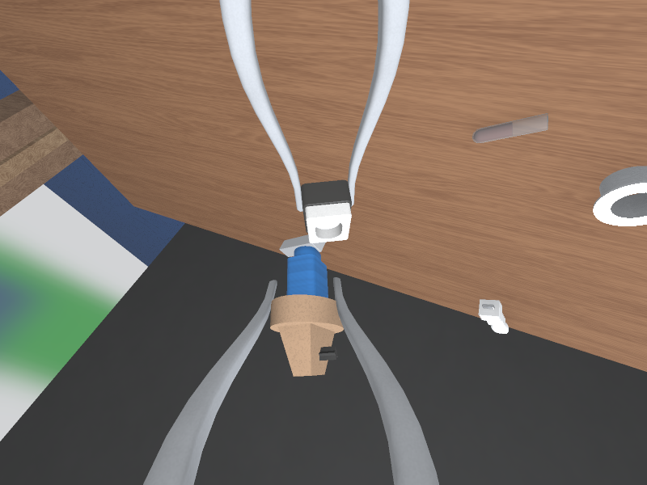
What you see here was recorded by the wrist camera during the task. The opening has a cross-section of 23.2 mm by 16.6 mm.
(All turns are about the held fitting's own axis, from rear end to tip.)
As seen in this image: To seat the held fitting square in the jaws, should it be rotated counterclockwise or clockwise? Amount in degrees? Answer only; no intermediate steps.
19 degrees clockwise

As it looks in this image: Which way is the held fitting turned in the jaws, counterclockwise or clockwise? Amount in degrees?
19 degrees counterclockwise

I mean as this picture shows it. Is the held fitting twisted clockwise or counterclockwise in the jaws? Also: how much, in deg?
19 degrees counterclockwise

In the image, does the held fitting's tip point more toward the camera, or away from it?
away
